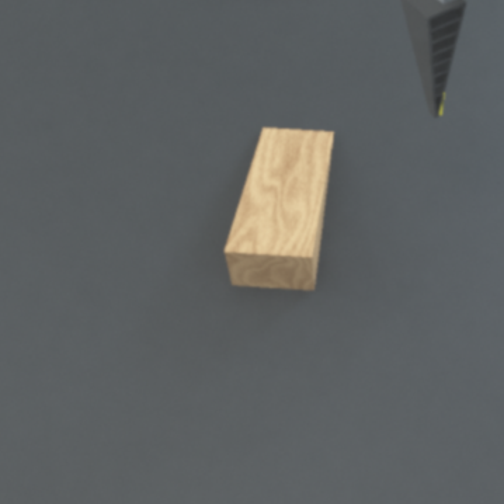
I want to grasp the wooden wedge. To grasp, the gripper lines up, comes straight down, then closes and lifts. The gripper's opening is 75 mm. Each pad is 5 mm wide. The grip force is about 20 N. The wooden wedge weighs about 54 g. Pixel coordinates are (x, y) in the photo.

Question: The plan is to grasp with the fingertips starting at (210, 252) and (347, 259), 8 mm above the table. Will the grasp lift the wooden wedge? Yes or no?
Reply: Yes
